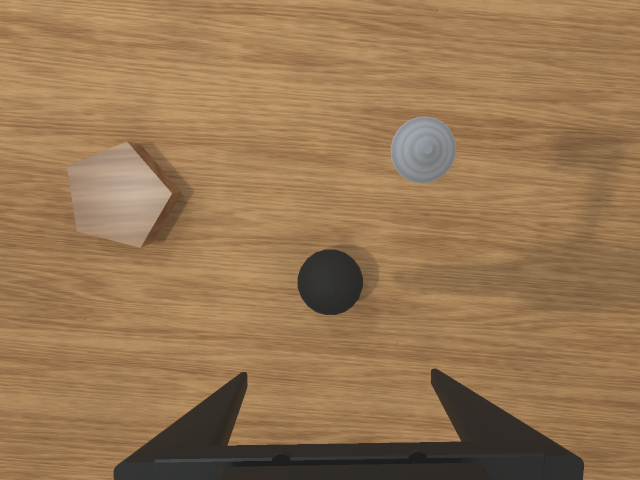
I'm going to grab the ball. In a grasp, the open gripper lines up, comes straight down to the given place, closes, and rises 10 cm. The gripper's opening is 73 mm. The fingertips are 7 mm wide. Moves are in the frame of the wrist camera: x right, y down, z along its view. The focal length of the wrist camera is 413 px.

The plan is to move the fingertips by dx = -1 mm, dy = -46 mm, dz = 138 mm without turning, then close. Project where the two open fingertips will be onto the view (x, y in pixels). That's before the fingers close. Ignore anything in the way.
(278, 252) and (378, 250)

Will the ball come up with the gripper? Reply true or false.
false

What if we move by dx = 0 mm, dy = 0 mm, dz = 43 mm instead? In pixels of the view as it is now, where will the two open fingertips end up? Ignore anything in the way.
(262, 350) and (408, 348)

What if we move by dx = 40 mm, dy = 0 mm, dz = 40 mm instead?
(342, 351) and (489, 349)

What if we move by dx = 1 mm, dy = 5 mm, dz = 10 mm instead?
(252, 383) and (425, 380)

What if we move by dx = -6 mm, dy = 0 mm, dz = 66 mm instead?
(258, 339) and (388, 337)
